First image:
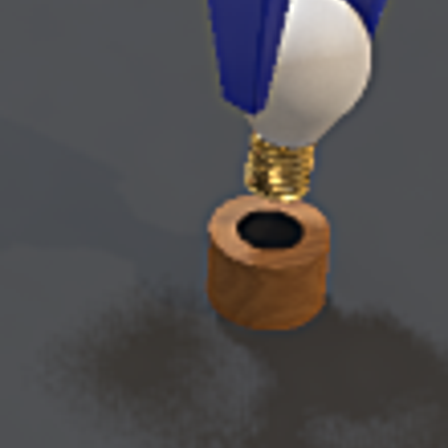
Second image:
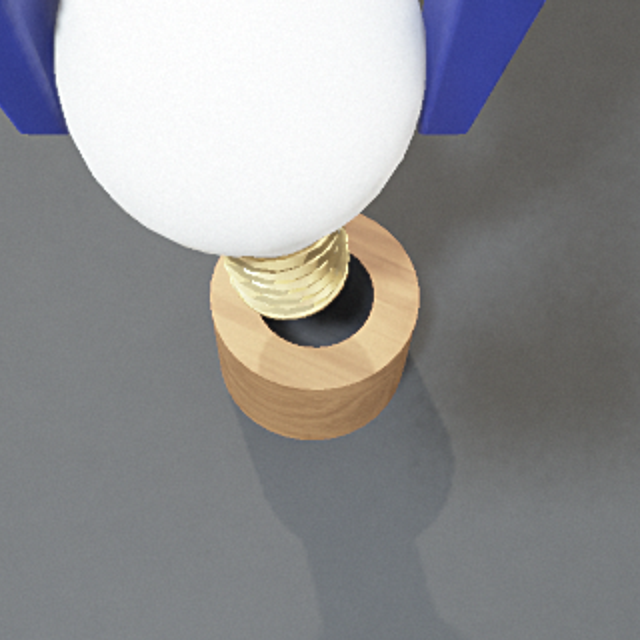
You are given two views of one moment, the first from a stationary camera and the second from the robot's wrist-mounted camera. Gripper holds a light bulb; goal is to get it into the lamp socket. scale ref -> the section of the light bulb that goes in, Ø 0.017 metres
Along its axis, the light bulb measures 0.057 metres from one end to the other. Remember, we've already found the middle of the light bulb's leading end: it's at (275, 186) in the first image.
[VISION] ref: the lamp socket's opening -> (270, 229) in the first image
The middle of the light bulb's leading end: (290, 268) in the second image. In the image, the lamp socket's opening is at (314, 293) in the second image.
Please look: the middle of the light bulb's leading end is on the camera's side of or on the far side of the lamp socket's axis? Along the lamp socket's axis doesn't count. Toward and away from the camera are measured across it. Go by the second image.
camera's side
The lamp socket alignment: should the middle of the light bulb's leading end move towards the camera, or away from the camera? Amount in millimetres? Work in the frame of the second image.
away, 2.3 mm
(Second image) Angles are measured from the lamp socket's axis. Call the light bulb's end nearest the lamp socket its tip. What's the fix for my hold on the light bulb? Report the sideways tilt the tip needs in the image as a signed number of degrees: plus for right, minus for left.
-7°
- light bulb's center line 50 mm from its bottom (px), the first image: (304, 17)
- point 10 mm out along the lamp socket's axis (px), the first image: (272, 199)
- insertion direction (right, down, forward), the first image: [-0.01, 0.85, 0.52]
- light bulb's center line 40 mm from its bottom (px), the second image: (239, 59)
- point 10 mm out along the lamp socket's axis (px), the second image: (316, 258)
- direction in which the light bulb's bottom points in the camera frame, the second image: [0.12, 0.32, 0.94]
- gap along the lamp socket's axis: 11.0 mm
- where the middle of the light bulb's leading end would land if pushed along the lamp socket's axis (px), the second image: (290, 307)
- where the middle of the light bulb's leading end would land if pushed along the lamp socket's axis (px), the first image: (272, 220)
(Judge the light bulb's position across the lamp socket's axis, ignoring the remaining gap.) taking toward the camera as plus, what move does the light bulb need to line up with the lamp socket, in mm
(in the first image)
+4.3 mm
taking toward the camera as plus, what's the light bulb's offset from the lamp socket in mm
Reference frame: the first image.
-4.3 mm
